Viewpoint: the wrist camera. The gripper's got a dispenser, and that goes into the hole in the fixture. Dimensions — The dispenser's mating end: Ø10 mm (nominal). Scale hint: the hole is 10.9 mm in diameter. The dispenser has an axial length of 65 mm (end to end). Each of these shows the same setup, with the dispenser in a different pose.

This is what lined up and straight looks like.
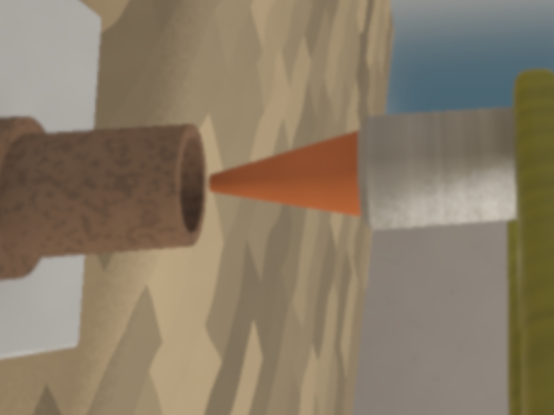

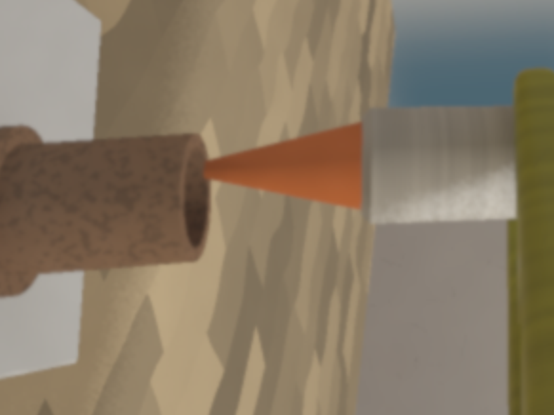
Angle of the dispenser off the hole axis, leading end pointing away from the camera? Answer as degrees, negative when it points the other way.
-5

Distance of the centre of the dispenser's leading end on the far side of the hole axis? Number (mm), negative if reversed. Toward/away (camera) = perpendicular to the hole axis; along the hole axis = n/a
1.3

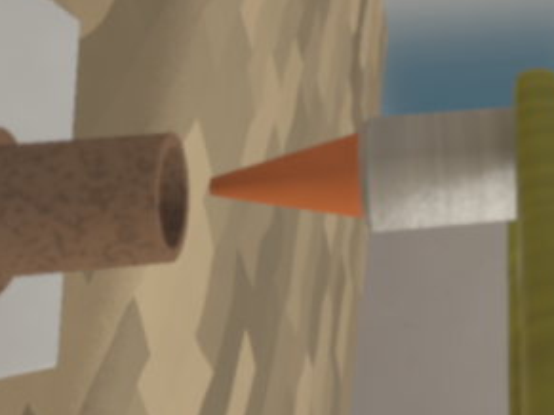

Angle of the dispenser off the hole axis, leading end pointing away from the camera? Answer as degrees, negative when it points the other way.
0

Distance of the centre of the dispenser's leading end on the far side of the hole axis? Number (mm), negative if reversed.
5.4

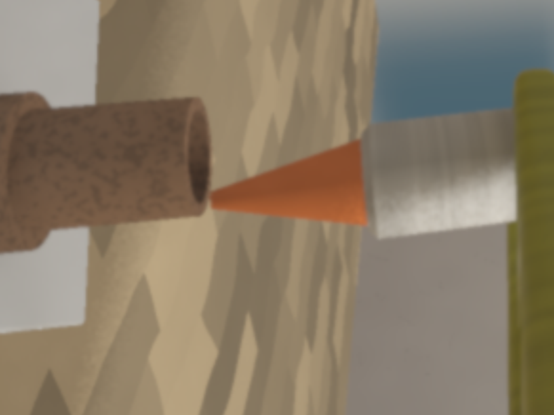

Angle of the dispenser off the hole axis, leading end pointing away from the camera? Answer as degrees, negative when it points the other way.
-1

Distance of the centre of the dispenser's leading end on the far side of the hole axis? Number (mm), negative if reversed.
-2.7
